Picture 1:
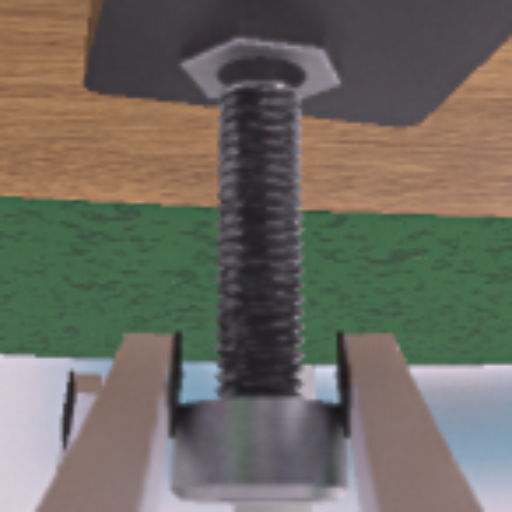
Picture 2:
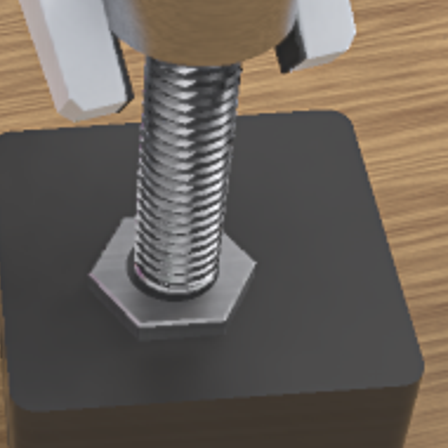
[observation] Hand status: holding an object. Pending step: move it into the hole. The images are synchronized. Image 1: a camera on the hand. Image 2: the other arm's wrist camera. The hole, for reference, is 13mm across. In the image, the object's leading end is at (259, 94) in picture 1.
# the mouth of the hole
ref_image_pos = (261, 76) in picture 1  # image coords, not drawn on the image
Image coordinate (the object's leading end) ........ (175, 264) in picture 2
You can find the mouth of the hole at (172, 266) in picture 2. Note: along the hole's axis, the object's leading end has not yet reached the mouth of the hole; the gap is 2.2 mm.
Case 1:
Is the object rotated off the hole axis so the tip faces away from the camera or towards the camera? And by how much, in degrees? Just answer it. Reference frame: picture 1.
away, 0.9°
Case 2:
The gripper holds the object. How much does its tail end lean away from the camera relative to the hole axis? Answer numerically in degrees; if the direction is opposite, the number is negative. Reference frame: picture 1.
-0.9
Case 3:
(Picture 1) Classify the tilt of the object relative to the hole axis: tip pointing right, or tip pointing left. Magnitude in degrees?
left, 1.0°
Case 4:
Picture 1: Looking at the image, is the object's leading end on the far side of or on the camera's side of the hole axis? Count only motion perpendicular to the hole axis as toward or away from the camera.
far side
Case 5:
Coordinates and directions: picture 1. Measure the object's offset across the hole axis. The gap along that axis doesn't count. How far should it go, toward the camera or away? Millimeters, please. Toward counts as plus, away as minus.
+1.6 mm
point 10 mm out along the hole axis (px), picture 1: (260, 142)
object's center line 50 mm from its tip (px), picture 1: (259, 449)
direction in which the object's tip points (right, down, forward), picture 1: [0.00, -0.92, 0.40]
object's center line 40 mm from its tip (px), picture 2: (195, 35)
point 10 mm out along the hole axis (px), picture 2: (176, 217)
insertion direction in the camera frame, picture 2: [0.04, 0.65, 0.76]
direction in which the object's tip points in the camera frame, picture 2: [0.03, 0.66, 0.75]
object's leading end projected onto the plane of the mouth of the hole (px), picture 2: (174, 275)
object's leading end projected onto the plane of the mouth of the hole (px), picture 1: (259, 80)
